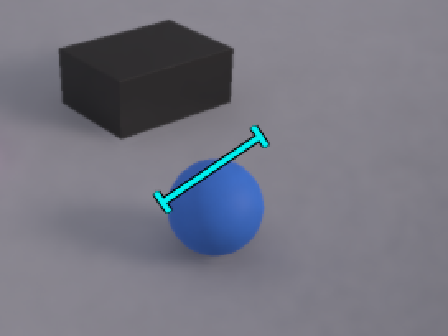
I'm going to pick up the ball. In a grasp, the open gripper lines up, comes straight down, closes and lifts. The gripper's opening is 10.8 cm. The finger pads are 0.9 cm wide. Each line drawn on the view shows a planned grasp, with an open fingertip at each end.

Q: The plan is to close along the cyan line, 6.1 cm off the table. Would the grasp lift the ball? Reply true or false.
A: false
